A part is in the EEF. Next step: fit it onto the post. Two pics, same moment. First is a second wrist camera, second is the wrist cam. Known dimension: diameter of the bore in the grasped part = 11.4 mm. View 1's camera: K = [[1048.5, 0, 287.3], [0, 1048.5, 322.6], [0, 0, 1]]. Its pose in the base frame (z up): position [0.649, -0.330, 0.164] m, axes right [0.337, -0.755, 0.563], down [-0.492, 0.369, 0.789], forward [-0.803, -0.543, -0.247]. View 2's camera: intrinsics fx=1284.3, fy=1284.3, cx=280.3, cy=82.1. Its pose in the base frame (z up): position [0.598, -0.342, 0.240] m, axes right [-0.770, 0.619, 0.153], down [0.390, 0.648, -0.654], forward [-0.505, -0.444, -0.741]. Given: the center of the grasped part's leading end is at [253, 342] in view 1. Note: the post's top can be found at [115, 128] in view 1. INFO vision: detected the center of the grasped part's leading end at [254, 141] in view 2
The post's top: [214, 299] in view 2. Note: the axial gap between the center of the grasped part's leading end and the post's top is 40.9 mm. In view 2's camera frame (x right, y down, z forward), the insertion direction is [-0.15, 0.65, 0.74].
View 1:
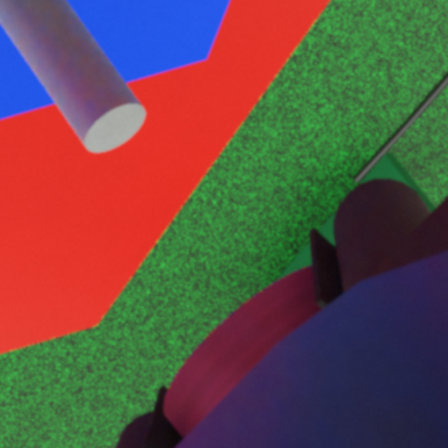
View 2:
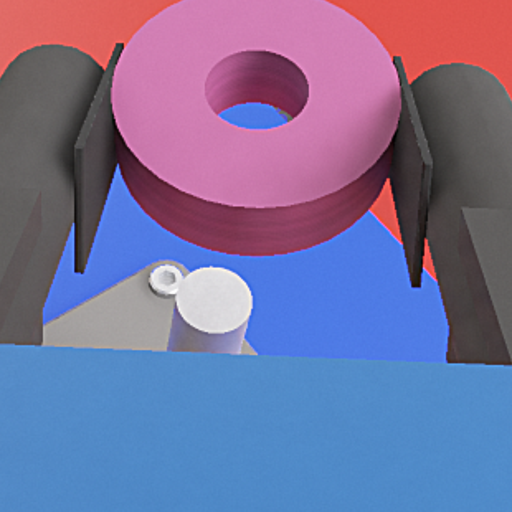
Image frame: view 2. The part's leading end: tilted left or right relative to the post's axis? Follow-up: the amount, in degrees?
Right, 6.1 degrees
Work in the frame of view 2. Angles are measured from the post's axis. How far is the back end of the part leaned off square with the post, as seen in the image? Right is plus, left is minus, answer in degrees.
-6.1°
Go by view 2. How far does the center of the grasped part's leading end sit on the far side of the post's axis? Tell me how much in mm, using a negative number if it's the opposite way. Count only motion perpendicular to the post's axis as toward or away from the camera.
-4.2
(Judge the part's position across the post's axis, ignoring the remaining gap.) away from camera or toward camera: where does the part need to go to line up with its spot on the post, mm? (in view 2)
away from camera, 4.2 mm
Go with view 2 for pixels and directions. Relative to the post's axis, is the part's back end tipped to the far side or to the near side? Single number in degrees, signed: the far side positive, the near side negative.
-1.7
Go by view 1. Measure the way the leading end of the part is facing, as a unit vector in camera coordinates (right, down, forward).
[-0.64, -0.72, 0.29]
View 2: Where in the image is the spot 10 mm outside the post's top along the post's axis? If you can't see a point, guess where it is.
[222, 260]
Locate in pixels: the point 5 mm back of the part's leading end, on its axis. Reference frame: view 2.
[255, 113]
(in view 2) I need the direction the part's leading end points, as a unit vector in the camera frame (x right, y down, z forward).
[-0.04, 0.65, 0.76]
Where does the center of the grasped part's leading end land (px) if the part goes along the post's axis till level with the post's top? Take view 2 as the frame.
[213, 326]
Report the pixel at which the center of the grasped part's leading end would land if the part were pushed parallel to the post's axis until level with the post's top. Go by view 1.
[100, 123]
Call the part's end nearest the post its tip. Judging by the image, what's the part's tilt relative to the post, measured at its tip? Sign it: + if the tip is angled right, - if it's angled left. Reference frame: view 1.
-5.7°
